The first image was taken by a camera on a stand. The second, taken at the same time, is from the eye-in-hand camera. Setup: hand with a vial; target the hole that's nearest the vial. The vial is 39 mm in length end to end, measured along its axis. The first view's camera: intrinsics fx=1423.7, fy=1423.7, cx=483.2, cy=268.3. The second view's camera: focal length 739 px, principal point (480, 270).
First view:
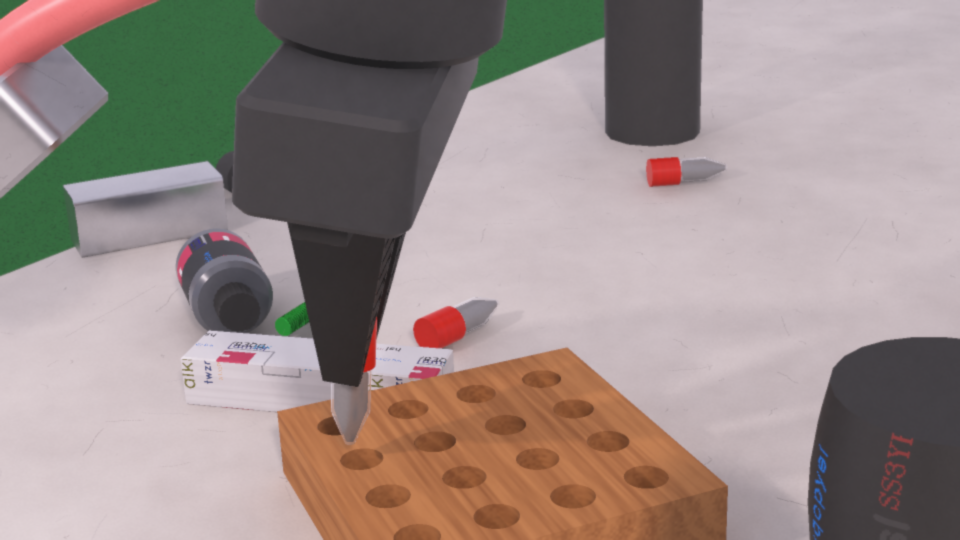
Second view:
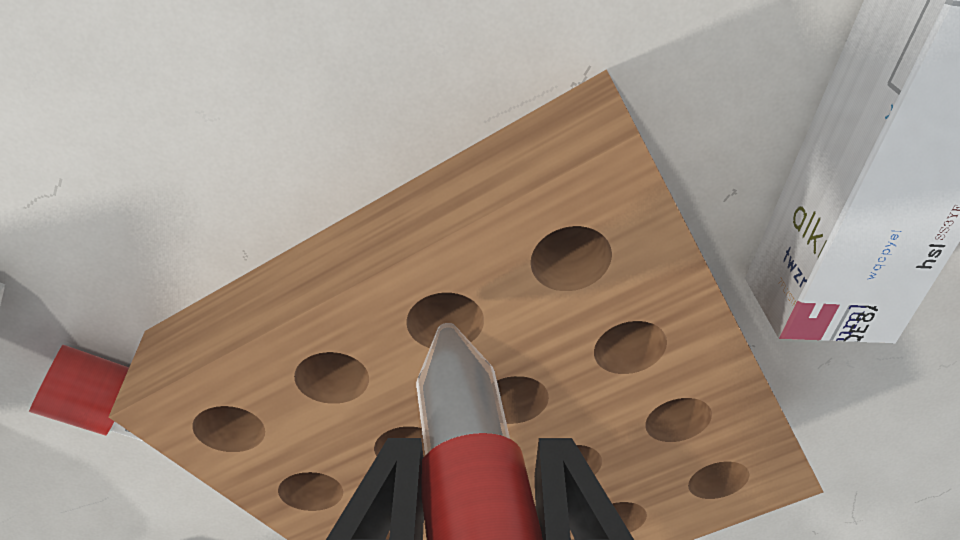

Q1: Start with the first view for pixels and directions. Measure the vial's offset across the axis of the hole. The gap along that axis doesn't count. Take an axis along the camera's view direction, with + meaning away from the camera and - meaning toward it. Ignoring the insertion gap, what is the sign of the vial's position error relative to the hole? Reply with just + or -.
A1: +
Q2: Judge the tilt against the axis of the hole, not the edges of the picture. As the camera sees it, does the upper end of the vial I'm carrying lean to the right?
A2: Yes
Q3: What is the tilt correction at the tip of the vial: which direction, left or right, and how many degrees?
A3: Right, 5.4°
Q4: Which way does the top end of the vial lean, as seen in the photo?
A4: Right
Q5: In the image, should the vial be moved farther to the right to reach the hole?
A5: Yes
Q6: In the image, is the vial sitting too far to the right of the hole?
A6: No
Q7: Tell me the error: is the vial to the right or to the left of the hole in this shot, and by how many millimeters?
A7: To the left, 3.1 millimeters
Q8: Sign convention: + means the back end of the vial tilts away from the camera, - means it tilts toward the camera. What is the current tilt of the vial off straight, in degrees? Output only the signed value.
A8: +4.2
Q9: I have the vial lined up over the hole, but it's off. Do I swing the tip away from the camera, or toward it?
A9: Away from the camera.
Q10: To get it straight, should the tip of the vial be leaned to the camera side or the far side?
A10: Lean it 4.2° to the far side.
